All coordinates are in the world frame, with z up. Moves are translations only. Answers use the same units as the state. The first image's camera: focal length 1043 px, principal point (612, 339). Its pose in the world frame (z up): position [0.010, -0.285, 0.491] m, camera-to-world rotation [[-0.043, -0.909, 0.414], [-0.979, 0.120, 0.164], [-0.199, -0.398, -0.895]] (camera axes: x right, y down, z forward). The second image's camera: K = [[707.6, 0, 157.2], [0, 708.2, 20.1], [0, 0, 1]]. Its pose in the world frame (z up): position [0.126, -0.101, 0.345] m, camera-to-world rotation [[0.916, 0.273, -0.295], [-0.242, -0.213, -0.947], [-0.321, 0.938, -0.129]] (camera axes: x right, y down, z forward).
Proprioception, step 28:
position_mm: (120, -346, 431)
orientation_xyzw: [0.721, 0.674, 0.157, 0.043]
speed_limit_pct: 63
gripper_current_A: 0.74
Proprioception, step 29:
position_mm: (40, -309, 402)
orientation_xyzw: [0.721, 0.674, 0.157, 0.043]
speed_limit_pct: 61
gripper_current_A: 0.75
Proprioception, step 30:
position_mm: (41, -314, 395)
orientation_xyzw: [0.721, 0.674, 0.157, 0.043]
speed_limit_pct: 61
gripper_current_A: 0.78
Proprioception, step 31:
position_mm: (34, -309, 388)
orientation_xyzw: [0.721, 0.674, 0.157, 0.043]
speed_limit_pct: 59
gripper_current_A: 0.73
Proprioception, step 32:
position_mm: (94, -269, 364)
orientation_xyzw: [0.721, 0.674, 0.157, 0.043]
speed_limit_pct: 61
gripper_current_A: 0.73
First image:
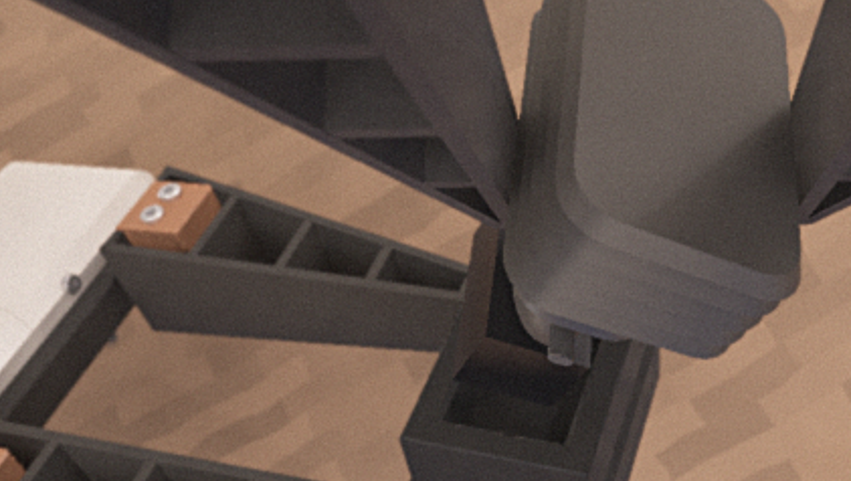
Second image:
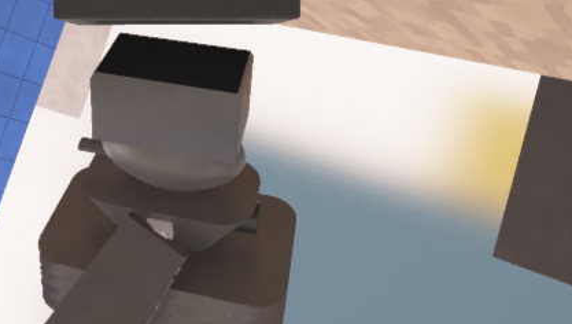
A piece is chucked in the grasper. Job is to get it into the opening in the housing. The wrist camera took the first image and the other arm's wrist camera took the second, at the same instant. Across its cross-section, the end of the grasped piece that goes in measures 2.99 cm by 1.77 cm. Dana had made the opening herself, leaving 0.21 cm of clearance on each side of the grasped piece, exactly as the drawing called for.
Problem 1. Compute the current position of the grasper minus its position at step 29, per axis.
(54, 40, -38)
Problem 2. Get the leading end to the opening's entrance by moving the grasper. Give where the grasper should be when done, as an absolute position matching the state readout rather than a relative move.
(91, -271, 356)
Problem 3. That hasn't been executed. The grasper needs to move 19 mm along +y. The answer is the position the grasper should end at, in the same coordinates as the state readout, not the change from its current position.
(94, -250, 364)
